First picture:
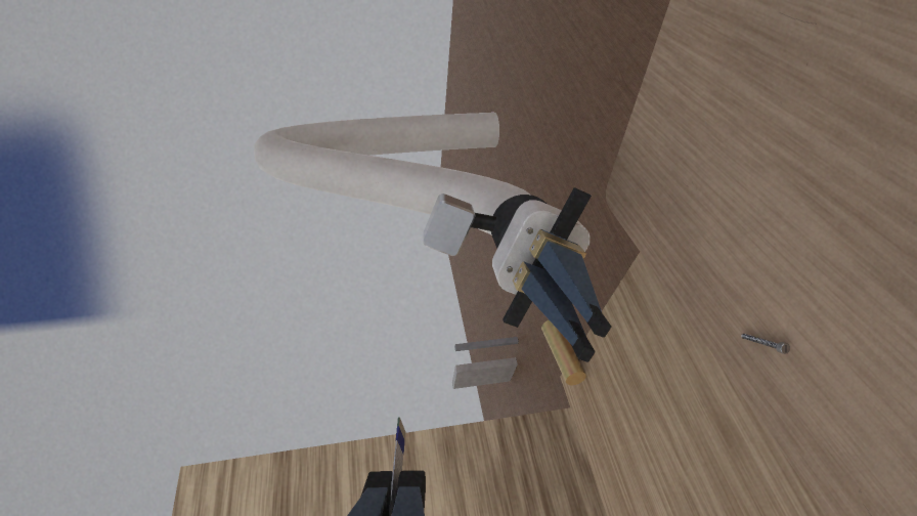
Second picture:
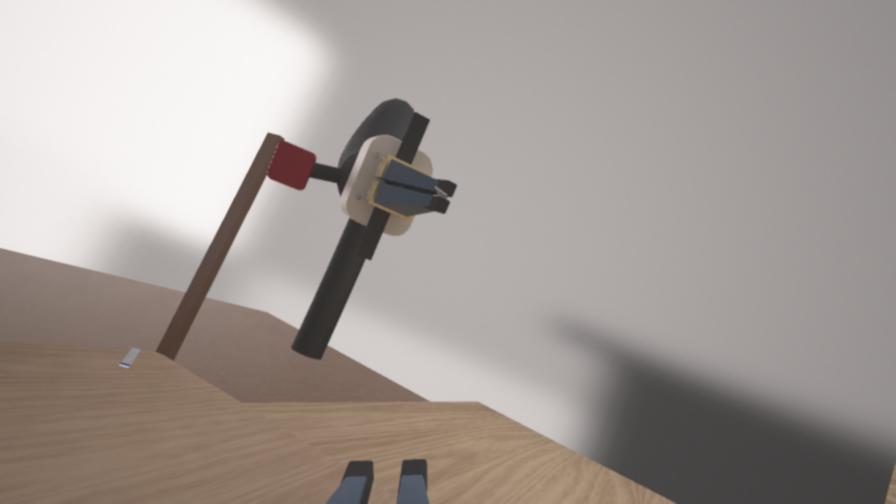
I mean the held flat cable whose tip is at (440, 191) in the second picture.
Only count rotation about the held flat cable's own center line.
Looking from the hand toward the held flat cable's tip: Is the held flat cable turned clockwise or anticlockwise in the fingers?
anticlockwise
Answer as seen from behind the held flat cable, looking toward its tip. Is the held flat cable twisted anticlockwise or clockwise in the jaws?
anticlockwise
